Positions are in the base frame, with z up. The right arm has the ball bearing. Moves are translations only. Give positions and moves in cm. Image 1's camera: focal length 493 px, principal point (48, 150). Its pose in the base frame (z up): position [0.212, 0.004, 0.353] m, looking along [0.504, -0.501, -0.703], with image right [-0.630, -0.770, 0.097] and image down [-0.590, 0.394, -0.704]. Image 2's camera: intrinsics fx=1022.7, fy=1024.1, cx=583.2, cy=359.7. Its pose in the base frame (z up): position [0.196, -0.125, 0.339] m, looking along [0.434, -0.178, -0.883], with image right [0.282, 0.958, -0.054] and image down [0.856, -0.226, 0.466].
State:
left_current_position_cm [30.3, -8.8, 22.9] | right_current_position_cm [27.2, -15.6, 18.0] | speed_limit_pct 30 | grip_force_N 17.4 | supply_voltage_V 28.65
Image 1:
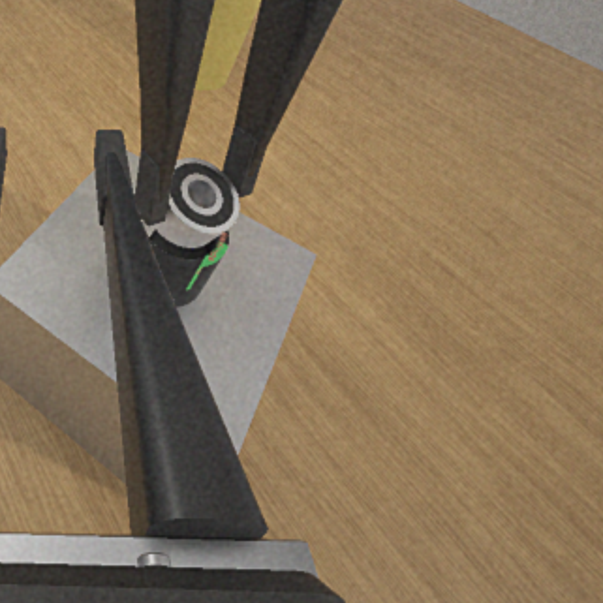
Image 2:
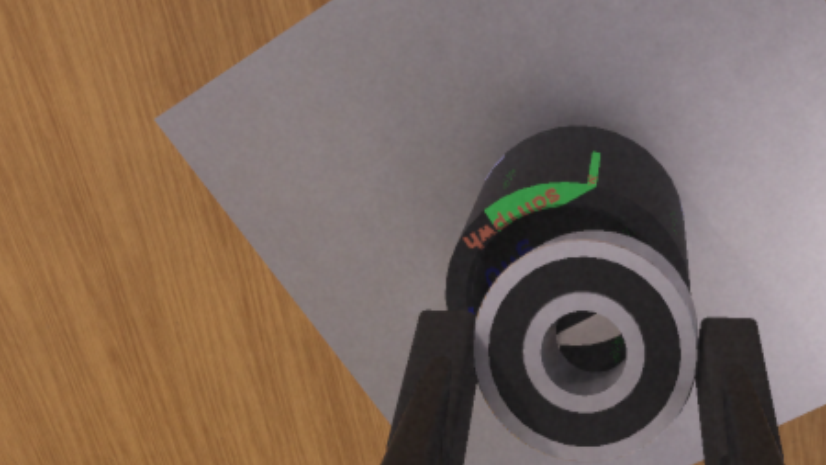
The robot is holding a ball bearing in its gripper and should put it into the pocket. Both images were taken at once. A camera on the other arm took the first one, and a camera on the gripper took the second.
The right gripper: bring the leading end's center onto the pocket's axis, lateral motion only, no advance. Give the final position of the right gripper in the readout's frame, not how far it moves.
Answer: [27.1, -16.2, 18.0]
